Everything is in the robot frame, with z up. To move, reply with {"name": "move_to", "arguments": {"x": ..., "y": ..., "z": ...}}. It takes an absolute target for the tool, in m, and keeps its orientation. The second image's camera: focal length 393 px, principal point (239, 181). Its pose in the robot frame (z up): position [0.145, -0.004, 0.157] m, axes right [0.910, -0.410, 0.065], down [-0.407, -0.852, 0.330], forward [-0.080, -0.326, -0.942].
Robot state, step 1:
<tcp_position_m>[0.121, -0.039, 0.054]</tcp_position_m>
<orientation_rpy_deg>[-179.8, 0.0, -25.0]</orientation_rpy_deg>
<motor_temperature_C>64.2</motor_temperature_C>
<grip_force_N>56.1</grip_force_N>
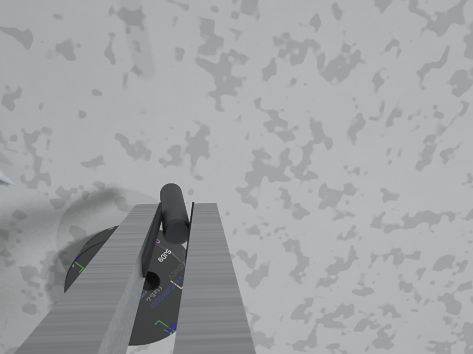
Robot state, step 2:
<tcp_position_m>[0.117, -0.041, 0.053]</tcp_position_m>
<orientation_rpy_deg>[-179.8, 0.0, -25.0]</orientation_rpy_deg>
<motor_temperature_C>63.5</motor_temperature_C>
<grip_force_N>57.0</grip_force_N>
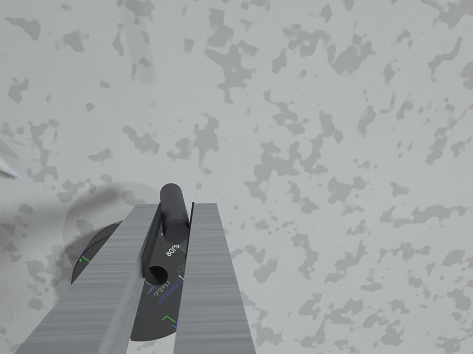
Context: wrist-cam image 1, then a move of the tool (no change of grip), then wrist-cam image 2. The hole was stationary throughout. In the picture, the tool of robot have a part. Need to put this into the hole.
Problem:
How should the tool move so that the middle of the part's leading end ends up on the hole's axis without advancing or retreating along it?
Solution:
{"name": "move_to", "arguments": {"x": 0.091, "y": -0.075, "z": 0.053}}
